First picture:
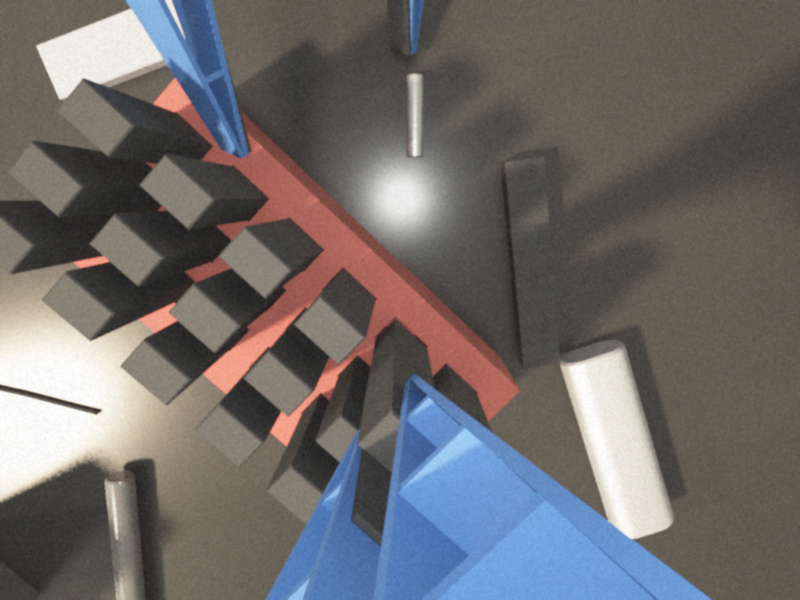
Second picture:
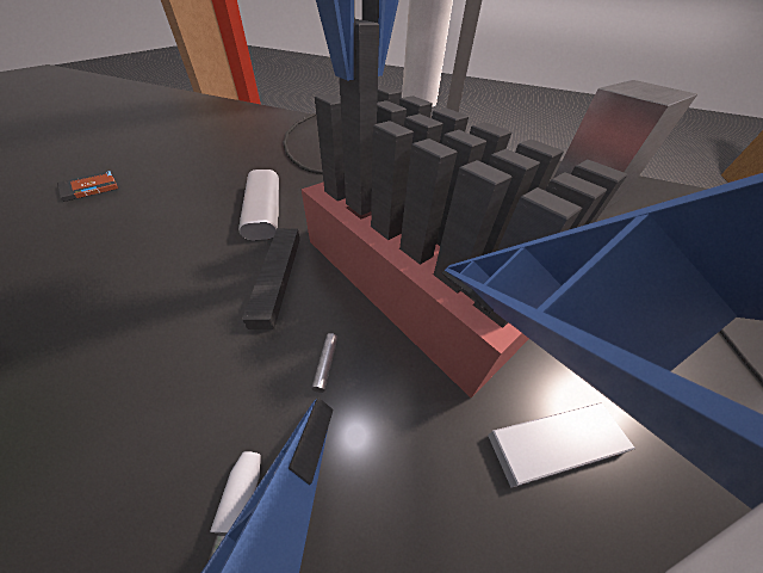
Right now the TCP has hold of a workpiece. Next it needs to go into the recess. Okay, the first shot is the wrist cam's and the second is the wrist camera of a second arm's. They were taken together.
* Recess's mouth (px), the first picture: (401, 342)
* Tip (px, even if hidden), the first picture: (401, 343)
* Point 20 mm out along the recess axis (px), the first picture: (401, 357)
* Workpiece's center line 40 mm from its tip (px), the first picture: (401, 378)
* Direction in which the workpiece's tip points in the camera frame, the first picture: [0.00, -0.18, 0.98]
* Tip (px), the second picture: (360, 207)
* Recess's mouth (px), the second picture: (360, 210)
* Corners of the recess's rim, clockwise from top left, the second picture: (345, 207), (359, 202), (375, 213), (361, 219)
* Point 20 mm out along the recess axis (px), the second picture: (359, 180)
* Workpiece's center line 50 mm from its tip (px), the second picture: (358, 121)
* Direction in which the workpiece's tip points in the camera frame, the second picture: [-0.05, 0.69, 0.73]
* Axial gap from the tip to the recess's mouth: 2 mm
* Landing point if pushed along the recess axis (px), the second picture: (360, 210)
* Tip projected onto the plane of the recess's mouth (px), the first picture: (401, 342)
